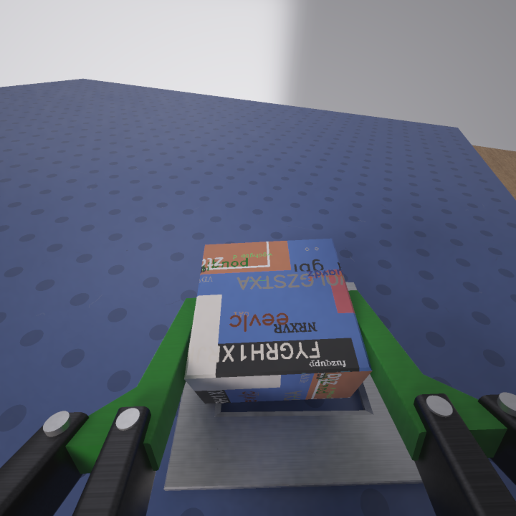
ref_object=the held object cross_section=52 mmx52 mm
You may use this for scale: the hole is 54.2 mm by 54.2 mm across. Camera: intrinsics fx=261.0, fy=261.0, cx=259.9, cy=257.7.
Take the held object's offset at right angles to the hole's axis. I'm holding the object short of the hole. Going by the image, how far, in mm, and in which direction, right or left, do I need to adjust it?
6.7 mm, right
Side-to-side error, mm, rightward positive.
-6.7 mm
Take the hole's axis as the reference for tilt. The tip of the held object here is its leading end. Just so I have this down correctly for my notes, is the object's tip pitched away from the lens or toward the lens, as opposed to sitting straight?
Away
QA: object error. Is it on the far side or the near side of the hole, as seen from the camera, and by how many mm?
Near side, 1.4 mm
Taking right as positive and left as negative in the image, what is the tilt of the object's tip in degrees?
3°
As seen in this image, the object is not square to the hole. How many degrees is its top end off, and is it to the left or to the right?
3 degrees, to the left
